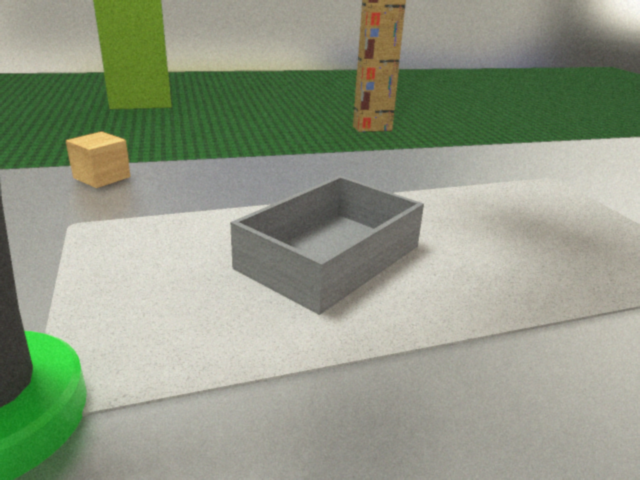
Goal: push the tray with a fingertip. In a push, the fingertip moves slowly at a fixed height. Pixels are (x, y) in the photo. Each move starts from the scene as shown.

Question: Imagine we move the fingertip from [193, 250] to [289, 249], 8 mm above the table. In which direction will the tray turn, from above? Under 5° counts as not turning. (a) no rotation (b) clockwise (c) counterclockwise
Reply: c

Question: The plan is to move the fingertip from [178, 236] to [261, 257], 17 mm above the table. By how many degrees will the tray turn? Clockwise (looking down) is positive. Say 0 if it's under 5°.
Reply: -18

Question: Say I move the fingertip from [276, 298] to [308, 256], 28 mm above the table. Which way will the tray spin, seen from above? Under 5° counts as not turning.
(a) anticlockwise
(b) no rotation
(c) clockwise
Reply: b

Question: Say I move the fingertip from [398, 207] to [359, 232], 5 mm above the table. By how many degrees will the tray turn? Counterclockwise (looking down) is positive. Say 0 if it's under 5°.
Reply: 0

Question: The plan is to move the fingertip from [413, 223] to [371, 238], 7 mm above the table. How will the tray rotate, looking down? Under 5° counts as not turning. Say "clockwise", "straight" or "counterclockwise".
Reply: straight

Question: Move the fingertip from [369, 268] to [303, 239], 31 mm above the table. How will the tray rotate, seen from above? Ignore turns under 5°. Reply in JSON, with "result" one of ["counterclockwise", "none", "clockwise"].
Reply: {"result": "clockwise"}

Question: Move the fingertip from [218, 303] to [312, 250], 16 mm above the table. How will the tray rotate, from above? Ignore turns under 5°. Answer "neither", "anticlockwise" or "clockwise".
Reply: neither

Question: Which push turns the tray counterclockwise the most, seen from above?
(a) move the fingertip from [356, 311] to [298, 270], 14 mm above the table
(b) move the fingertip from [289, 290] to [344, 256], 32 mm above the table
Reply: (b)

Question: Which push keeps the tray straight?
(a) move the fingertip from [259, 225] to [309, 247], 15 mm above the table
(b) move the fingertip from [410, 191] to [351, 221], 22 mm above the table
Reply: (b)
